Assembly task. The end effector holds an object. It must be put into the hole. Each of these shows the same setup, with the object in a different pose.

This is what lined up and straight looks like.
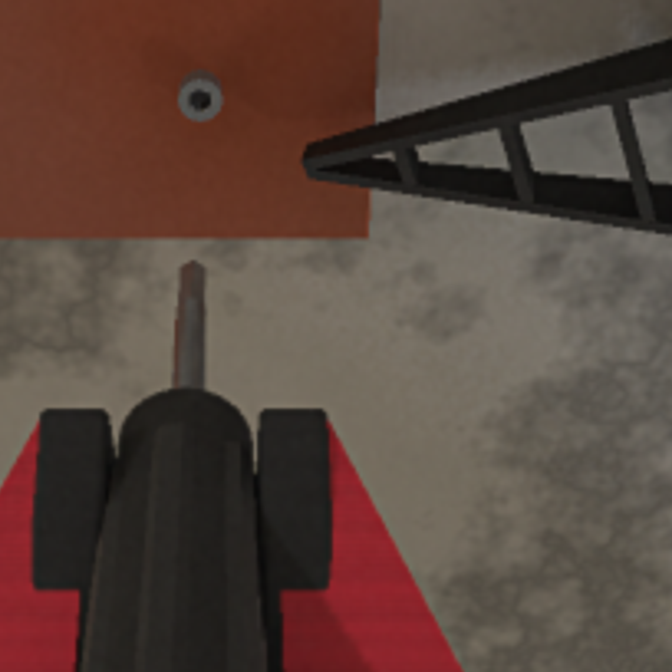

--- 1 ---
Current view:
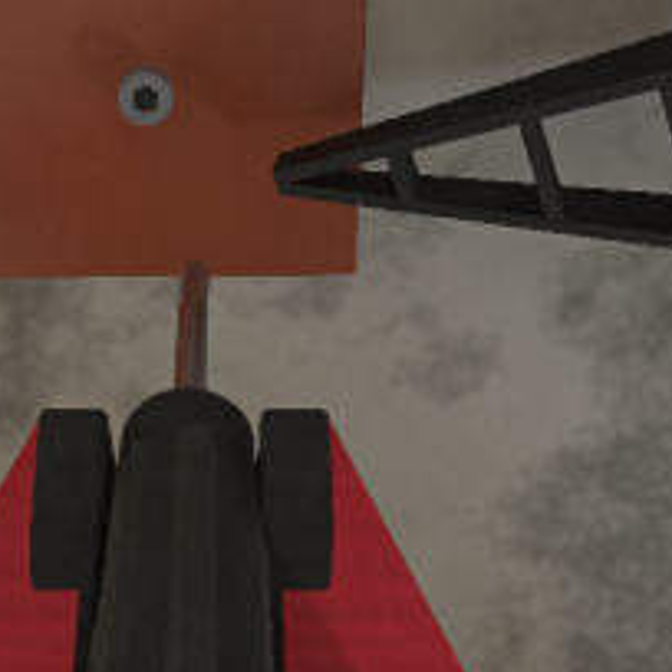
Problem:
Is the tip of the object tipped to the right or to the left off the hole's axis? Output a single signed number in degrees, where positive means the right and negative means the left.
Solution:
1
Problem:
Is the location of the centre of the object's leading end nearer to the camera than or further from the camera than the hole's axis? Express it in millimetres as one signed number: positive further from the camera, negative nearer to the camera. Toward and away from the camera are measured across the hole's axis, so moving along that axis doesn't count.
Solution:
15.1
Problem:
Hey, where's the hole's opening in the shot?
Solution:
[145, 99]
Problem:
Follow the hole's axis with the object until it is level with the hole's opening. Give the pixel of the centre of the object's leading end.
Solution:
[194, 211]

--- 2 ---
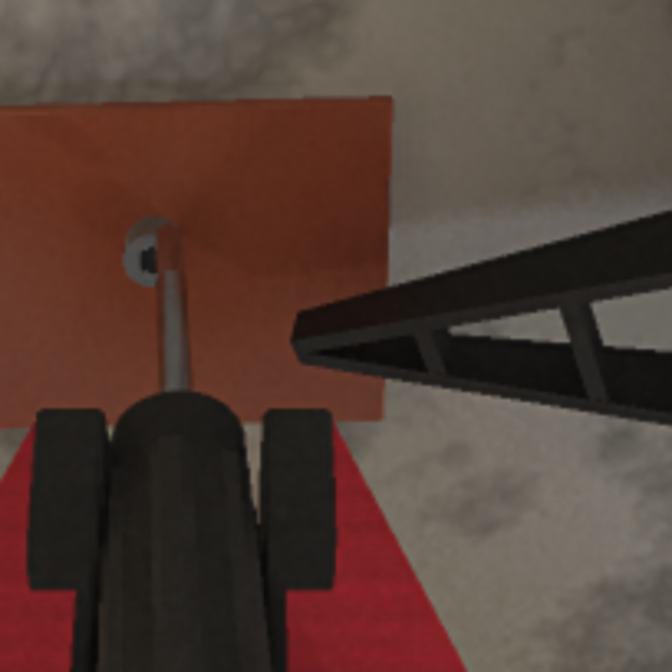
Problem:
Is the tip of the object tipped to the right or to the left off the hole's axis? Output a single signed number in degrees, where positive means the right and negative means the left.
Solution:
-4
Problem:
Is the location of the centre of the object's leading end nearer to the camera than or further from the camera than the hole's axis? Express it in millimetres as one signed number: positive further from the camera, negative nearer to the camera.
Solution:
-4.5
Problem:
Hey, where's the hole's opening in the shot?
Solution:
[152, 261]
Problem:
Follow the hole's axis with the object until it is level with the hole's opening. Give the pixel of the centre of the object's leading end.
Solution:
[169, 228]

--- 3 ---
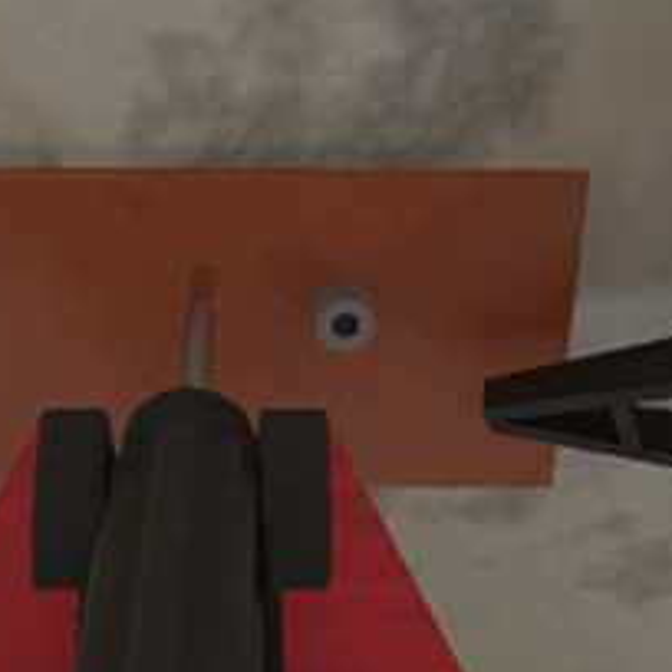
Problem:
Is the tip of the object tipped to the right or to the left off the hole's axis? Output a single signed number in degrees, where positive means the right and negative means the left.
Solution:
1
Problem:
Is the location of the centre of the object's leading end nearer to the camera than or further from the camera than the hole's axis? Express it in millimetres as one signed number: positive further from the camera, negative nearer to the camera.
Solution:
-8.0
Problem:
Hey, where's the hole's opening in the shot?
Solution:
[345, 326]
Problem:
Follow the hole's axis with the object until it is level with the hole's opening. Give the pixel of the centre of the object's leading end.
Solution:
[204, 274]

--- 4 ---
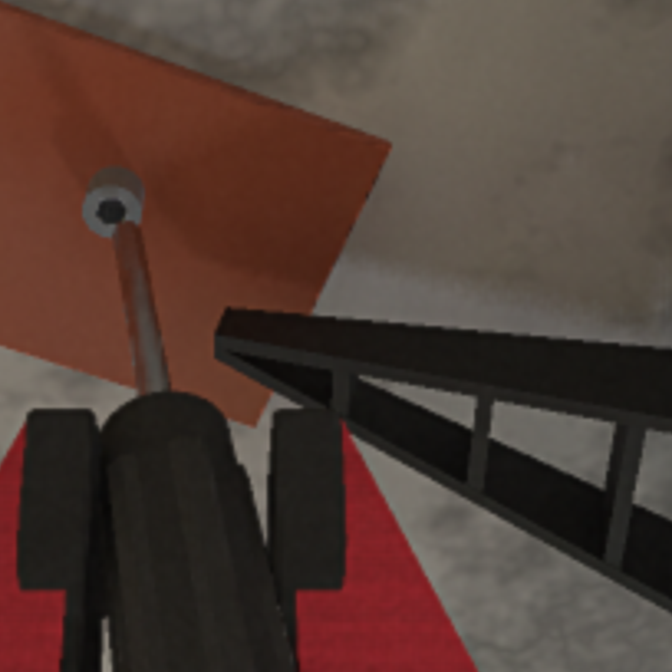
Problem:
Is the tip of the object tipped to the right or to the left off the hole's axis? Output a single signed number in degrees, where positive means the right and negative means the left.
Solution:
-11
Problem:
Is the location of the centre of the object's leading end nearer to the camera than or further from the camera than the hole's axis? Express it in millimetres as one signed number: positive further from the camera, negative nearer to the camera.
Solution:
0.4
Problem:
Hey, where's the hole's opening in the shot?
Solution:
[111, 212]
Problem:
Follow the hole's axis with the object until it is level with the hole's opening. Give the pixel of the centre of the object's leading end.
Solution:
[128, 218]

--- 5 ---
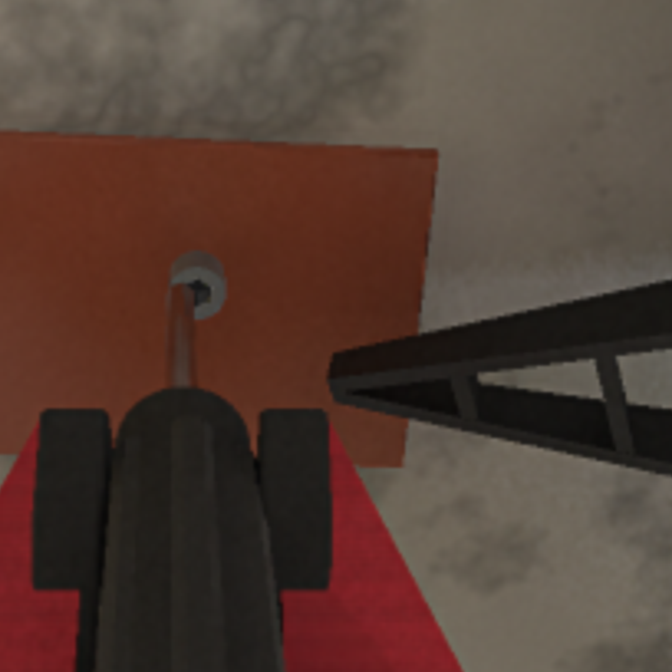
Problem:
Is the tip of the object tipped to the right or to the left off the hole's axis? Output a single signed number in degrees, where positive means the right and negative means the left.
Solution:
-1
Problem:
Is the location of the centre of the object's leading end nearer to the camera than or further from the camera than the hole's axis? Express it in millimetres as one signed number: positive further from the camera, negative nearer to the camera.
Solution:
-1.4
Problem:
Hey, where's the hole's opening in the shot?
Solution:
[196, 293]
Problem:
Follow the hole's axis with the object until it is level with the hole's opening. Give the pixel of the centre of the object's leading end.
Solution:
[180, 282]
